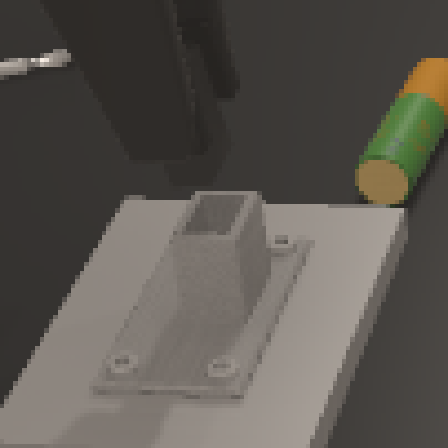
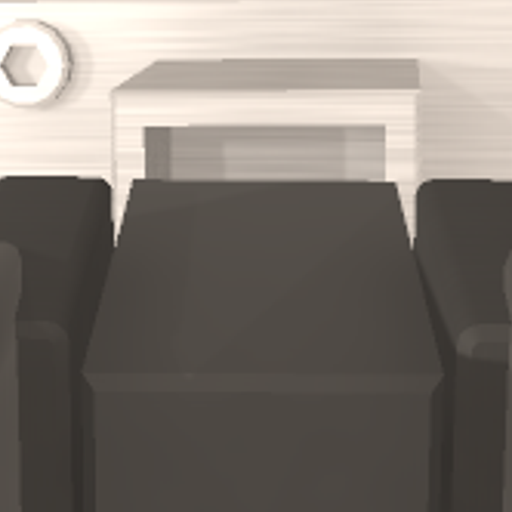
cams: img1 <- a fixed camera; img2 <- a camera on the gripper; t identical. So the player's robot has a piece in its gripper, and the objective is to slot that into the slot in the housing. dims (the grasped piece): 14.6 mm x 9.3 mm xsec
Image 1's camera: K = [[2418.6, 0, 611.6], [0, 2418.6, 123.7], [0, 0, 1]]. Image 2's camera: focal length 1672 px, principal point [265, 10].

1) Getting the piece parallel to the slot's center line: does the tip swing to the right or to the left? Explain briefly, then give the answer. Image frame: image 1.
Tip at [202, 167]
10 mm back along its center line: [189, 129]
If it were straight, that would be at [196, 127]
The difference has a component of 7.5 px to the left
At about 4.82 px/mm, that's 7.5 / 4.82 = 1.6 mm
Its tail end leans asin(1.6 / 10) = 9° that way, so its tip points to the right
So: Left
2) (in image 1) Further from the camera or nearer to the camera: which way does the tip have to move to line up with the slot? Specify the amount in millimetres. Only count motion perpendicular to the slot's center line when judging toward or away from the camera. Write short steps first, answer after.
Tip at [202, 167], slot at [215, 214]
Gap along the axis ≈ 12.2 mm
Pushed straight in, it lands at [210, 216]
Its miss has a component of 1.4 px nearer to the camera
Scale that way ≈ 2.41 px/mm
Offset = 1.4 / 2.41 = 0.6 mm
So: 0.6 mm further
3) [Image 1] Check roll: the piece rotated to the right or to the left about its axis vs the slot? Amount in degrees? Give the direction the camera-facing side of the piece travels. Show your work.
Across its tip, its midline runs from [185, 168] to [220, 166]
Matched to the slot, that would run from [185, 169] to [221, 166]
So it's rolled about 1° to the left
So: 1° left
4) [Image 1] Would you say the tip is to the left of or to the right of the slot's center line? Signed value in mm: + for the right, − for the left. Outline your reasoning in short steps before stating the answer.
Tip at [202, 167], slot at [215, 214]
Gap along the axis ≈ 12.2 mm
Pushed straight in, it lands at [210, 216]
Its miss has a component of 4.8 px to the left
Scale that way ≈ 4.71 px/mm
Offset = 4.8 / 4.71 = 1.0 mm
So: -1.0
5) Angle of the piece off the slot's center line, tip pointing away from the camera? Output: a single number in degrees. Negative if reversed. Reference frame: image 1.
+1
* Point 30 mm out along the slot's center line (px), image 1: [196, 92]
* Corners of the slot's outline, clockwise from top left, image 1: [202, 194], [247, 195], [227, 234], [182, 232]
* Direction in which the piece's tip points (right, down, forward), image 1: [0.19, 0.82, 0.54]
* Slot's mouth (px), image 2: [265, 204]
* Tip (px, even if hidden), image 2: [263, 256]
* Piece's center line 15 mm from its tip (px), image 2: [262, 364]
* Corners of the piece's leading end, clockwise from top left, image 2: [143, 186], [384, 187], [381, 325], [144, 323]
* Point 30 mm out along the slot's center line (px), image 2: [211, 321]
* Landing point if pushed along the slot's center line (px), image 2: [279, 215]
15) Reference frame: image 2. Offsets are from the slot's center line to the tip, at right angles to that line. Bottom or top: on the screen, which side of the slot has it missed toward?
bottom
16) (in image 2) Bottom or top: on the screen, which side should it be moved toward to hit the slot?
top
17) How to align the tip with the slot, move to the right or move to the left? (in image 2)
Left
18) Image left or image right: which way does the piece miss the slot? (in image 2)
Image right
